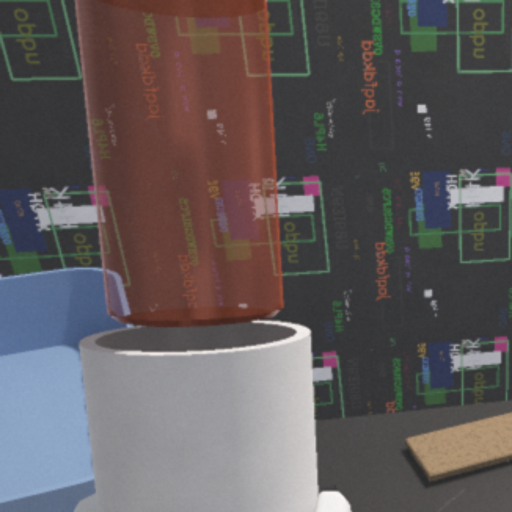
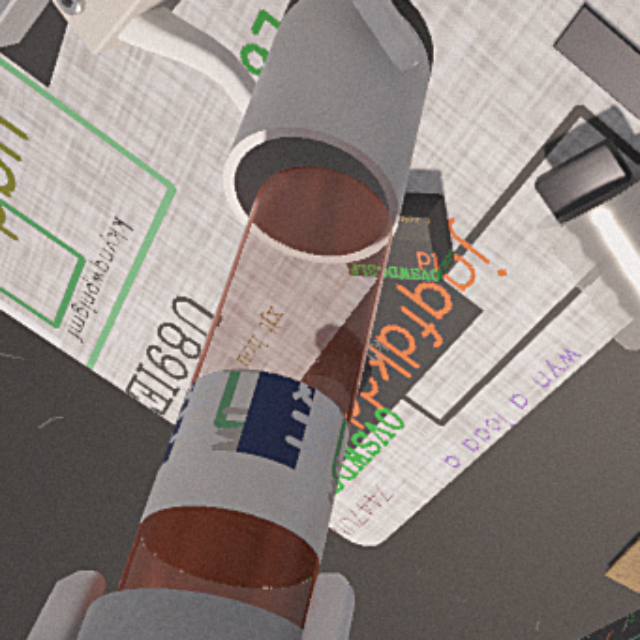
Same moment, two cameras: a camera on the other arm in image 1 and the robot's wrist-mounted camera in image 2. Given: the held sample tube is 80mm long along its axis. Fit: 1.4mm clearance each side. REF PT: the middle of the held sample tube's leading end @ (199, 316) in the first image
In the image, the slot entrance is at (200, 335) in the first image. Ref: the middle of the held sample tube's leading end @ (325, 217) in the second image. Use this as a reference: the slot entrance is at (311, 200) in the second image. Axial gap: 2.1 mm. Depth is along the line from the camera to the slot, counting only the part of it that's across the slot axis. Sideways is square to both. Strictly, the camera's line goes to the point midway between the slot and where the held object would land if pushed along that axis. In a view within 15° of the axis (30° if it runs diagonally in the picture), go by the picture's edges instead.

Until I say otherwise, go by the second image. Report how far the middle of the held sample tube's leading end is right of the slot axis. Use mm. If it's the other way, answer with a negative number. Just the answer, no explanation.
2.7
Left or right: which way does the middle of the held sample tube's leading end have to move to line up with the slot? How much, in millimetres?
Left, 2.7 mm
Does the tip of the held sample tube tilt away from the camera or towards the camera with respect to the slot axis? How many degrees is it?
0 degrees
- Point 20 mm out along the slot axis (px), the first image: (188, 176)
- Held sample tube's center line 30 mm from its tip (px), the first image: (180, 77)
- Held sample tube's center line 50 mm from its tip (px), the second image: (248, 487)
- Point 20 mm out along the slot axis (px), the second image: (283, 293)
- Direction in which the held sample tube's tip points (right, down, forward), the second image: [0.08, -0.82, 0.57]
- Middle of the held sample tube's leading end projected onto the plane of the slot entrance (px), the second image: (328, 207)
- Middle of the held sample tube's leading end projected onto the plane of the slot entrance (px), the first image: (200, 331)
